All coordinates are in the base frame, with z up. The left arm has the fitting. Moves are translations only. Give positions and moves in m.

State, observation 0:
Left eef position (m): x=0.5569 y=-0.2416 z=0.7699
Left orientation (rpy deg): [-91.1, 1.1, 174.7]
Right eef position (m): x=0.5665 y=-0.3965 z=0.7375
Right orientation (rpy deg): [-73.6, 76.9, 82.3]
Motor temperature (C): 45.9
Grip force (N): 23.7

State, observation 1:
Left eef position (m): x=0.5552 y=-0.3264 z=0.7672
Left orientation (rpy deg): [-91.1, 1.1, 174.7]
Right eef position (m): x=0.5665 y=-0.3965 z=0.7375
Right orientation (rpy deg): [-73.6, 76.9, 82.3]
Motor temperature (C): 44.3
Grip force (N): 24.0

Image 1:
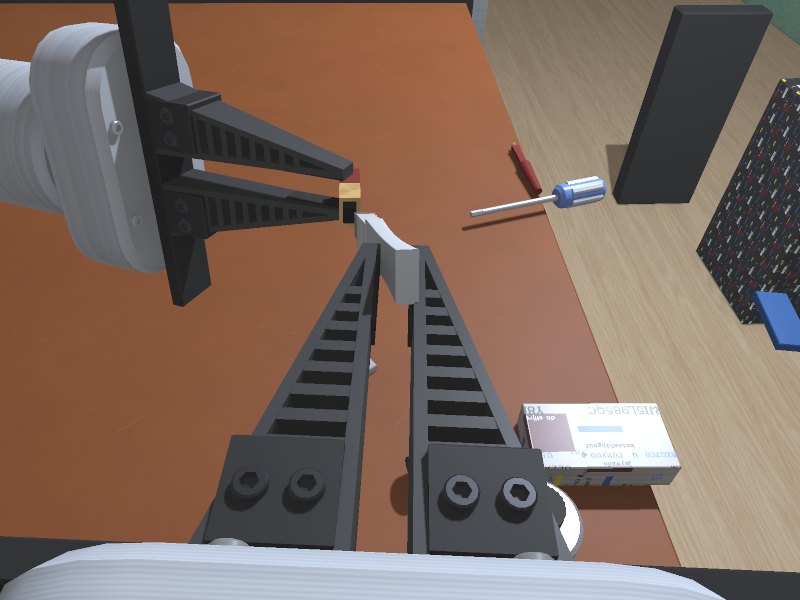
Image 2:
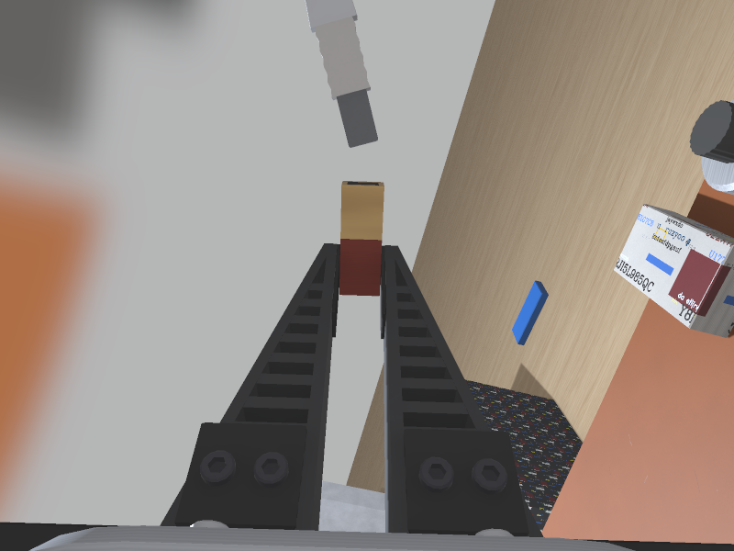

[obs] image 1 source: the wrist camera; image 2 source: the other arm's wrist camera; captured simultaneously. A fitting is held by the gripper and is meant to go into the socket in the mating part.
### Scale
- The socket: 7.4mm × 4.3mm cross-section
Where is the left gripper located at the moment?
x=0.5552 y=-0.3264 z=0.7672
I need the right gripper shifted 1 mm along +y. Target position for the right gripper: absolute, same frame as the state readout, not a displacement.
x=0.5665 y=-0.3955 z=0.7375
